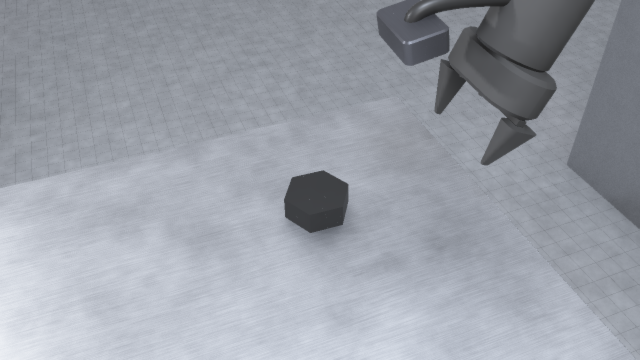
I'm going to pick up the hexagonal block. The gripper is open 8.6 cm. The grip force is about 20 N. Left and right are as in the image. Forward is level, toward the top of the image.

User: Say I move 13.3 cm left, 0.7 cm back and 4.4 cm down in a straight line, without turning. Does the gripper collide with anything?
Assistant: Yes
